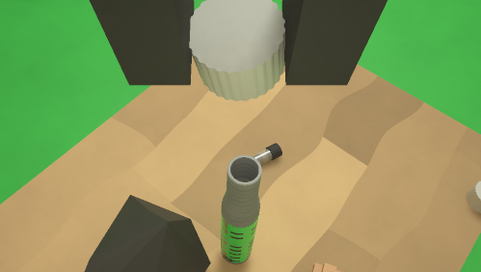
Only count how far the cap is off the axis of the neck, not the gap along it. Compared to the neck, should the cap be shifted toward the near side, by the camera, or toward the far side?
Toward the far side, 15.4 mm.

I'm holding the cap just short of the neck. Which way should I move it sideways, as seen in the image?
Right.

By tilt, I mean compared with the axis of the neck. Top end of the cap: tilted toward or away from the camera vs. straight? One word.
toward

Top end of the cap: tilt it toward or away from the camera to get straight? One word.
away

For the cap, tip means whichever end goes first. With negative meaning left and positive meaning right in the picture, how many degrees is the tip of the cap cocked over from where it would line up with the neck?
8°

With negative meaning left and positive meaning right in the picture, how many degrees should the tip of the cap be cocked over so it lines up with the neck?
-8°
